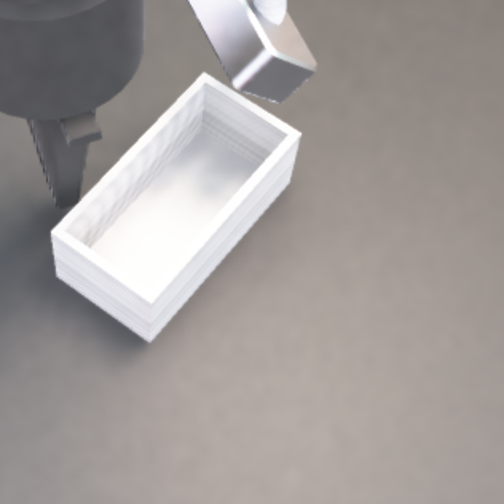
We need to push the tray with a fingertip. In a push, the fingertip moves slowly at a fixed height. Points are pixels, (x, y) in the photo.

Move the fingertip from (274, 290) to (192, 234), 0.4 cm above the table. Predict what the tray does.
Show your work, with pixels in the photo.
In the photo, it goes mostly left.
The center of mass is at (176, 210). Projected to the push's height, it's at (176, 223).
The push's line passes through the center of mass.
Pushing left, through the center of mass, slides it with almost no turn.
Answer: It slides along with almost no turn.
